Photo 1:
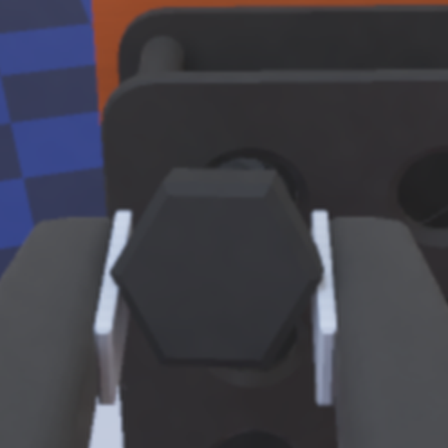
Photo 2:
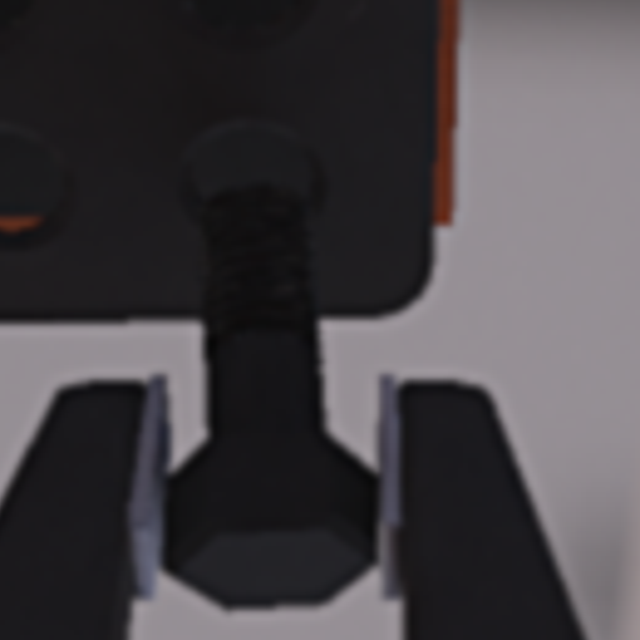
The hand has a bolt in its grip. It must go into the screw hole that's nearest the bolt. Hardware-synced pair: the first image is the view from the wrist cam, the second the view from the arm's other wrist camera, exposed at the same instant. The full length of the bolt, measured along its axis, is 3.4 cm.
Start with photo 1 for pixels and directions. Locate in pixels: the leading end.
[246, 202]
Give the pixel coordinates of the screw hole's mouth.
[250, 199]
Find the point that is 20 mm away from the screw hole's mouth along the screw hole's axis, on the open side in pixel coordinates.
[248, 306]
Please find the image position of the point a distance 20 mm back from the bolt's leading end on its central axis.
[229, 242]
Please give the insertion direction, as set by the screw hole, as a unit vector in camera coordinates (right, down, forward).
[-0.04, -0.41, 0.91]
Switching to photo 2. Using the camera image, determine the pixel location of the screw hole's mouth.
[251, 185]
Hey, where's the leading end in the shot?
[255, 215]
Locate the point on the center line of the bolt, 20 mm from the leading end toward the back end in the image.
[265, 416]
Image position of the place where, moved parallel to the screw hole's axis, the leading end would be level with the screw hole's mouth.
[256, 198]
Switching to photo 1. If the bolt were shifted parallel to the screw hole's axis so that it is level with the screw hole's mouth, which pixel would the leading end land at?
[246, 189]
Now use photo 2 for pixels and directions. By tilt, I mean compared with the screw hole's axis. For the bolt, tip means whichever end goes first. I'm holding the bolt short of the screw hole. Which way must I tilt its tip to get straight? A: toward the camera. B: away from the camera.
B
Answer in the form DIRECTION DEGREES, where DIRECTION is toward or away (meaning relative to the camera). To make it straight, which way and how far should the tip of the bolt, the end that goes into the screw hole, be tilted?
away 20
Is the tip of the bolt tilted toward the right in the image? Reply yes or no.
no
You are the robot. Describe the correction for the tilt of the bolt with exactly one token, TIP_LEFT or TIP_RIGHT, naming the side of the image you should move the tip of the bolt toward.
TIP_RIGHT
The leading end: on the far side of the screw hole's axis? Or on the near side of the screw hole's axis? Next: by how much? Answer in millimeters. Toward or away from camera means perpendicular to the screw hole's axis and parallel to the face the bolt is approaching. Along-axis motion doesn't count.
1.2 mm to the far side
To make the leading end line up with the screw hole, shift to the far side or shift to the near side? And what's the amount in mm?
1.2 mm to the near side
